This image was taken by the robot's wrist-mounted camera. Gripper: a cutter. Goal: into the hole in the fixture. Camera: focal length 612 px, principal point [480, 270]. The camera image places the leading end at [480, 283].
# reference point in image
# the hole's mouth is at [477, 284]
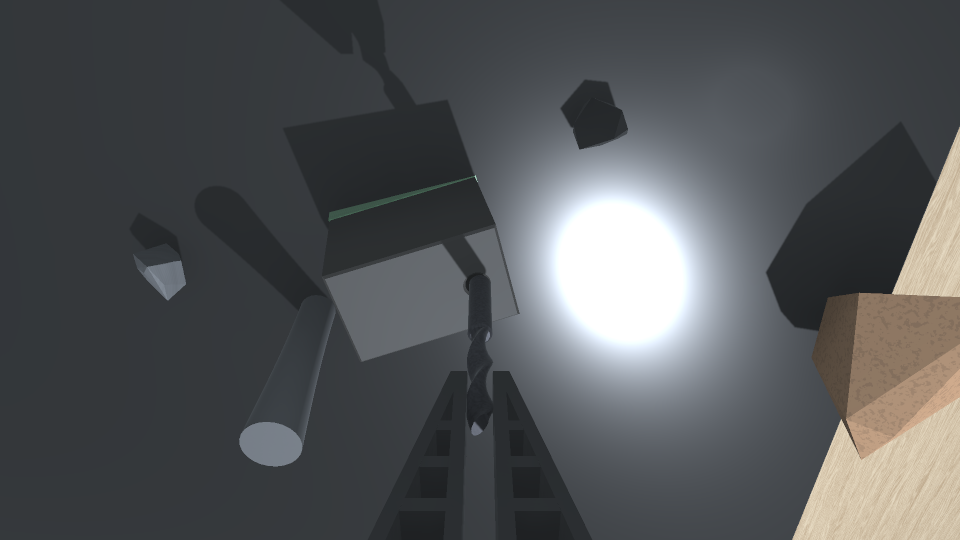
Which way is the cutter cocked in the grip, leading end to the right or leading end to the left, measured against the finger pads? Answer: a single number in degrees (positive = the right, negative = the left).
0
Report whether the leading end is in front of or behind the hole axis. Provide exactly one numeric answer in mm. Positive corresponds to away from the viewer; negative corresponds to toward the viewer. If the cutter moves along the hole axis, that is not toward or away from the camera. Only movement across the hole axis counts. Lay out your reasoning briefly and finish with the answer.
Leading end at [480, 283], hole at [477, 284]
Gap along the axis ≈ 3.1 mm
Pushed straight in, it lands at [478, 279]
Its miss has a component of 5.1 px toward the viewer
Scale that way ≈ 2.54 px/mm
Offset = 5.1 / 2.54 = 2.0 mm
=> -2.0
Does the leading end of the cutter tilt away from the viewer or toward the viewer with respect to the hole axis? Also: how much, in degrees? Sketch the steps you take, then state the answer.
If it were straight, the cutter would be seen about 31° from end-on
It's seen about 29° from end-on
Its back end leans 31 - 29 = 2° toward the viewer, so its leading end points away from the viewer
=> 2° away
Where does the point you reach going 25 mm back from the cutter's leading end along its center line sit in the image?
[480, 324]
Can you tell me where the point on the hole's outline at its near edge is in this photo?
[474, 275]
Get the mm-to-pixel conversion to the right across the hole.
2.9
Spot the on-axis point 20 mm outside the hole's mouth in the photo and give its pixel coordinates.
[486, 316]
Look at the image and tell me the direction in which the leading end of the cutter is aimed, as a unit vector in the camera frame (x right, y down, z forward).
[0.00, -0.47, 0.88]
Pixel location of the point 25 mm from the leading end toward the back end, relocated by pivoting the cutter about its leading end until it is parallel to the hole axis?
[493, 324]
